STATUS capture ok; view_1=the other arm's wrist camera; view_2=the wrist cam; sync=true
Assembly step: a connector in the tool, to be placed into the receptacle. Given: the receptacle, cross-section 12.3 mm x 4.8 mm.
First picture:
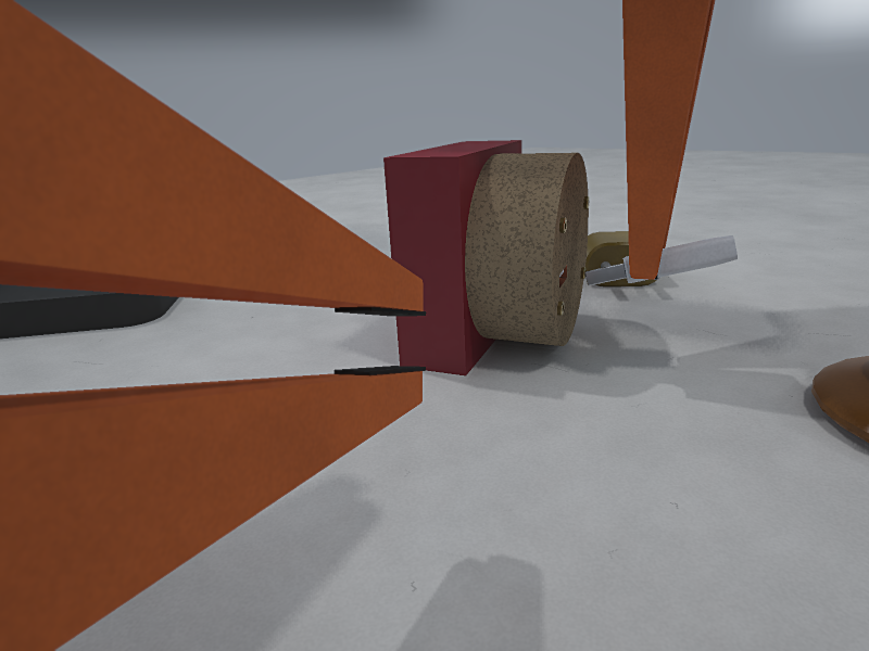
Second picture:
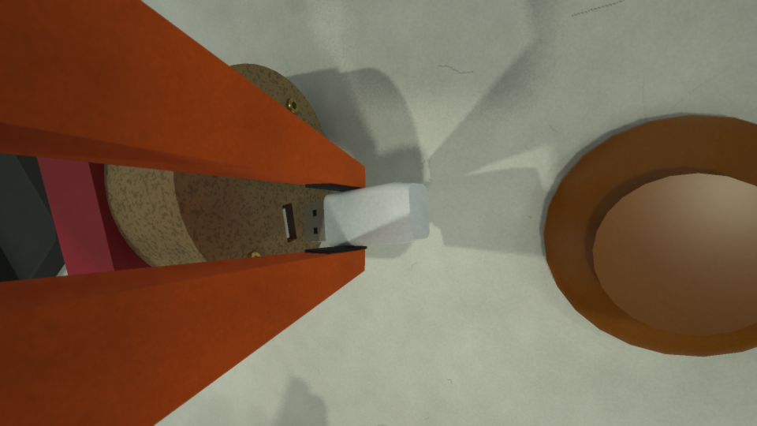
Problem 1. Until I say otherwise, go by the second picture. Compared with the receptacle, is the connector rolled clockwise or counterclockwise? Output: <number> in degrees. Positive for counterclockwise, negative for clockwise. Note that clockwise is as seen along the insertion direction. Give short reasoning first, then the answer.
Across its leading end, its midline runs from x=308, y=203 to x=310, y=242
Matched to the receptacle, that would run from x=305, y=204 to x=314, y=241
So it's rolled about 13° clockwise
So: -13

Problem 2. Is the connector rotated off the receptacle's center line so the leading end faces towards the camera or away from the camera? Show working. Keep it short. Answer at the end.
If it were straight, the connector would be seen about 53° from end-on
It's seen about 37° from end-on
Its back end leans 53 - 37 = 16° towards the camera, so its leading end points away from the camera
So: away

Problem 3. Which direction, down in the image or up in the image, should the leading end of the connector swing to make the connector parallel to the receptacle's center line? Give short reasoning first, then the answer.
Leading end at x=309, y=223
30 mm back along its center line: x=379, y=215
If it were straight, that would be at x=396, y=223
The difference has a component of 8.0 px up in the image
At about 3.7 px/mm, that's 8.0 / 3.7 = 2.2 mm
Its back end leans asin(2.2 / 30) = 4° that way, so its leading end points down in the image
So: up
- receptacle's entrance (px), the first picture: x=563, y=276
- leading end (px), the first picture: x=587, y=278
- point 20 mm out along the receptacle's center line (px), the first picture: x=626, y=280
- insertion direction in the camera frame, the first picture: [-0.92, -0.10, 0.37]
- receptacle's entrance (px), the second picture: x=289, y=222
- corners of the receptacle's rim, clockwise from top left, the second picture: x=282, y=205, x=291, y=202, x=296, y=239, x=287, y=243
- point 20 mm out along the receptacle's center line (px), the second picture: x=342, y=223
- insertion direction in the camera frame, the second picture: [-0.89, 0.00, 0.45]
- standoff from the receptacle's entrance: 7.9 mm
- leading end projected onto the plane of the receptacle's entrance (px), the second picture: x=289, y=222
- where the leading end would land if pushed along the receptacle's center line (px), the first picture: x=563, y=276
